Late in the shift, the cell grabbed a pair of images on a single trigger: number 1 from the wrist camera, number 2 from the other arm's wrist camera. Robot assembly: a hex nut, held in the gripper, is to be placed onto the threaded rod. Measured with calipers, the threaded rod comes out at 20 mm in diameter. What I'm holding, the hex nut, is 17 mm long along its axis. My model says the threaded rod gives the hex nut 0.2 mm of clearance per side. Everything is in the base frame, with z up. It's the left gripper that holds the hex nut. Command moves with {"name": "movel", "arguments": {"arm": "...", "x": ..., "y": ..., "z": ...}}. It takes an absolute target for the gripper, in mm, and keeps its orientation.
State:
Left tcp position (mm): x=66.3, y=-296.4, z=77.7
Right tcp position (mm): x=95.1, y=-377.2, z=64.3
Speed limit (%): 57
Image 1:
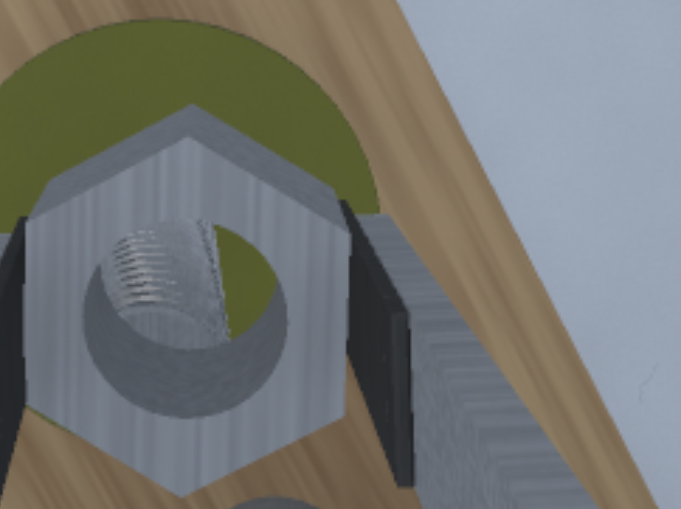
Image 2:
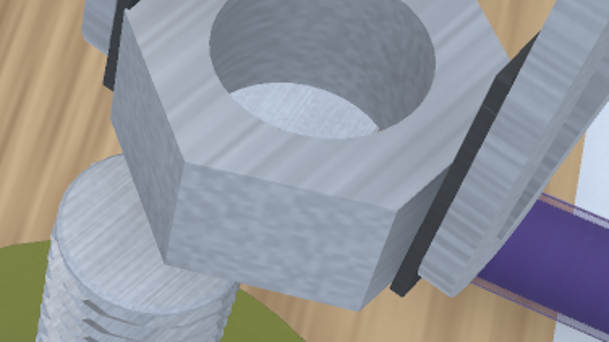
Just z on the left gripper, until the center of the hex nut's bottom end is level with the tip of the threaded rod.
{"name": "movel", "arguments": {"arm": "left", "x": 66.3, "y": -296.4, "z": 76.7}}
